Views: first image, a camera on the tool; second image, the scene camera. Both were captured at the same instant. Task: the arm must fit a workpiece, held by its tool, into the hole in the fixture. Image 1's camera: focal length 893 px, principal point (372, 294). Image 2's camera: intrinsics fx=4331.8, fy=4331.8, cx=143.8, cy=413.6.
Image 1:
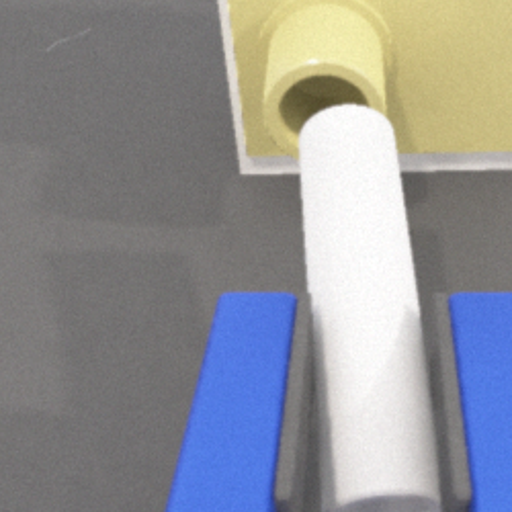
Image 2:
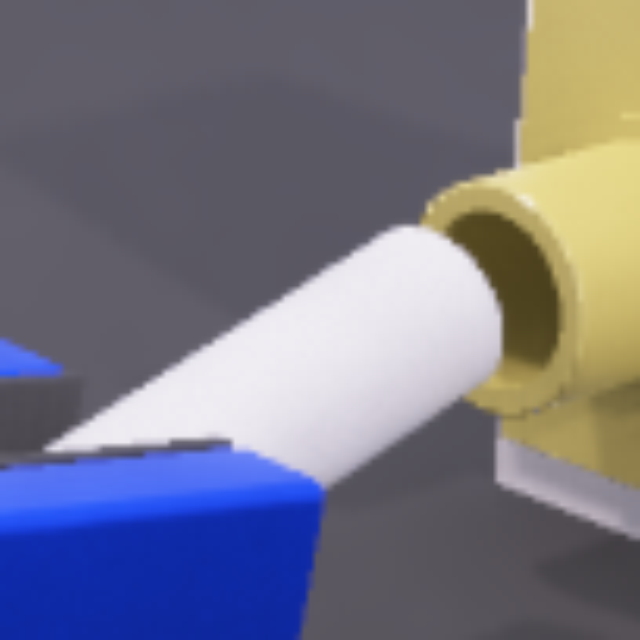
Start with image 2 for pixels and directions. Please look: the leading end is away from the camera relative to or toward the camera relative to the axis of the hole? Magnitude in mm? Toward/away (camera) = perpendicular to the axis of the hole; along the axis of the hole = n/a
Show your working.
Image 2: leading end at (433, 308), hole at (492, 300)
Image 1: leading end at (346, 140), hole at (324, 116)
Let g be the gap along the axis, d the offset away from image 2's camera, and s the offset downward in image 2
s ≈ -0.8 mm
In image 2 it looks 5.1 mm out along the axis: 0.7 g + 0.71 d = 5.1
In image 1 it looks 3.7 mm across the axis (right is positive): -0.85 d + 0.52 s = 3.7
Solving: g = 12.2 mm, d = -4.8 mm
So: Toward, 4.8 mm
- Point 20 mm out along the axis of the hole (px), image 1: (322, 184)
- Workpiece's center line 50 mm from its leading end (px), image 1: (375, 416)
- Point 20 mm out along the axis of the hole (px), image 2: (336, 347)
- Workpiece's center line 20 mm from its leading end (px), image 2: (282, 407)
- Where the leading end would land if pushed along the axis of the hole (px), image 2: (526, 280)
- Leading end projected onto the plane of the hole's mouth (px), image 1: (346, 101)
